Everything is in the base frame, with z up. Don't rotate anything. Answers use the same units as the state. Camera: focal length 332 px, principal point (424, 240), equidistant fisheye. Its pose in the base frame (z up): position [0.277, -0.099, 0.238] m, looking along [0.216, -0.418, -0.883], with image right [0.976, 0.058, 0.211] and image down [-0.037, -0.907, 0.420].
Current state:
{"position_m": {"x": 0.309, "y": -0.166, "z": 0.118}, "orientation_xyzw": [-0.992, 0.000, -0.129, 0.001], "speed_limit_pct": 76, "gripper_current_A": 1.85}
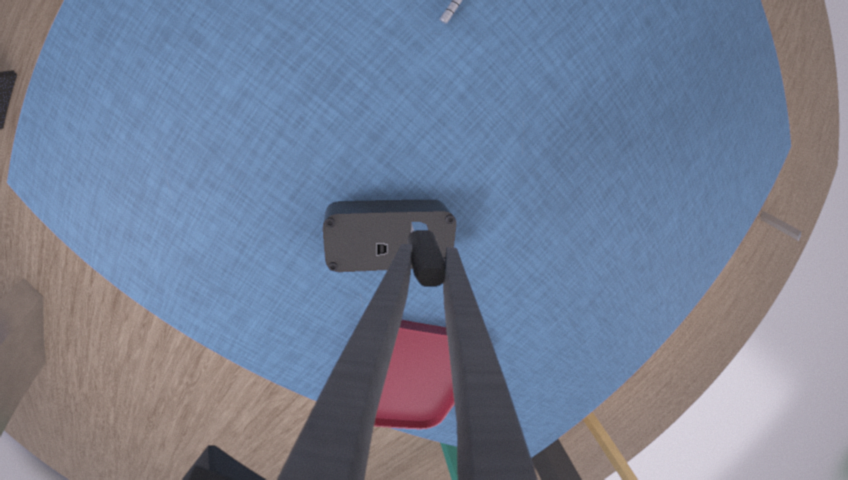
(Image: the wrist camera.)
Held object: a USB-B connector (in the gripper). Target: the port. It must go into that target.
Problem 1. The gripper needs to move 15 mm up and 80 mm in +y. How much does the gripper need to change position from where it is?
{"x": 0.000, "y": 0.080, "z": 0.015}

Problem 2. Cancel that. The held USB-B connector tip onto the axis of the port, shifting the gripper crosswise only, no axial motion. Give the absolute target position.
{"x": 0.297, "y": -0.207, "z": 0.118}

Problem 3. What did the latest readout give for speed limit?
76%
